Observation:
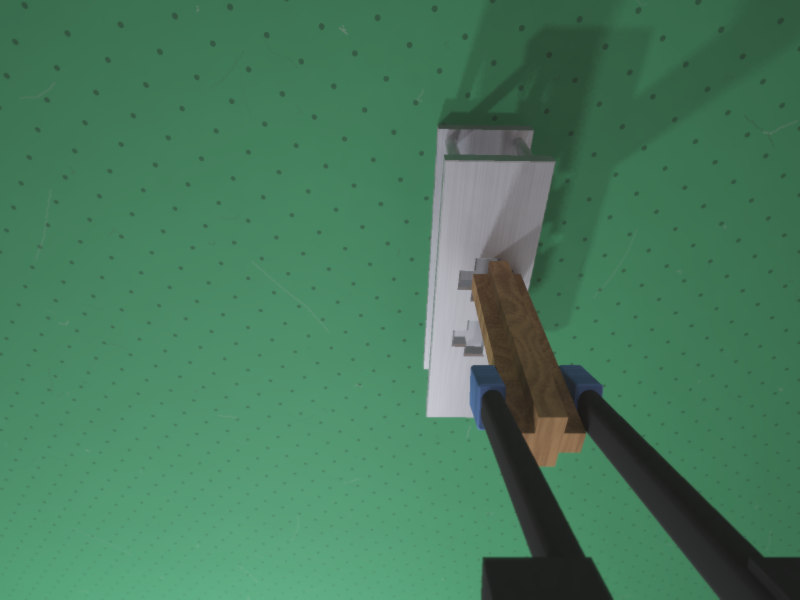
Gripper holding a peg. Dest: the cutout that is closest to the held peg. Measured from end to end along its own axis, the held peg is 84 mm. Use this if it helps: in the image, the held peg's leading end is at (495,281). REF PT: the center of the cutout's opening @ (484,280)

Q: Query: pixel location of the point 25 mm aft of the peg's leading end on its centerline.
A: (506,316)

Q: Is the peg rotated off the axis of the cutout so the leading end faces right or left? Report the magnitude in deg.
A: 1° left

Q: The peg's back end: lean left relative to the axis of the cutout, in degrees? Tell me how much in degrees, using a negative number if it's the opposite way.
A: -1

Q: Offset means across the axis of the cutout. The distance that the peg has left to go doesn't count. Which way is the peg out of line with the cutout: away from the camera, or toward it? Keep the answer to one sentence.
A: It is out of line away from the camera.

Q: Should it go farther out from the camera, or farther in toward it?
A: Farther in toward the camera, 2 mm.

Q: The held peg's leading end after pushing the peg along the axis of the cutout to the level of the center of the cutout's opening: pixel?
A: (495,281)

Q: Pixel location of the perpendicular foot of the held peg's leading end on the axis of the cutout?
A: (485,281)

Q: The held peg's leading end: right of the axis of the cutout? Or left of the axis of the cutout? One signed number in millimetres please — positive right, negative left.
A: 4

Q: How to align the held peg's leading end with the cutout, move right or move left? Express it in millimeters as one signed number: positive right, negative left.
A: -4

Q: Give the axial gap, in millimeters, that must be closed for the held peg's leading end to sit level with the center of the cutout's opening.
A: 1 mm

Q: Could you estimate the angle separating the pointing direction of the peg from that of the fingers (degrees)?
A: 22

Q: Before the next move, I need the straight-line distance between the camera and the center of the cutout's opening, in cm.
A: 20.6 cm

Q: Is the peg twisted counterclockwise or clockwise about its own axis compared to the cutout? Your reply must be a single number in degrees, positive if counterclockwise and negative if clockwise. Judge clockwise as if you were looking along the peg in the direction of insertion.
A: 1

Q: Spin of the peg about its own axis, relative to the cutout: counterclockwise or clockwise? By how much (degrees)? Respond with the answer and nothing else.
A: 1° counterclockwise

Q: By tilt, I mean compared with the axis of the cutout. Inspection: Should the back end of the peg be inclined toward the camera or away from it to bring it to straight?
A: The back end should be inclined 3° away from the camera.

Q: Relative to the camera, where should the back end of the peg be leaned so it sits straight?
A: Away from the camera

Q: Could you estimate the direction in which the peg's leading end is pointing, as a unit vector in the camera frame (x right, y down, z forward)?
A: [0.00, -0.55, 0.83]

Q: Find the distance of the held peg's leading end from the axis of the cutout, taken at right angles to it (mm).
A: 5
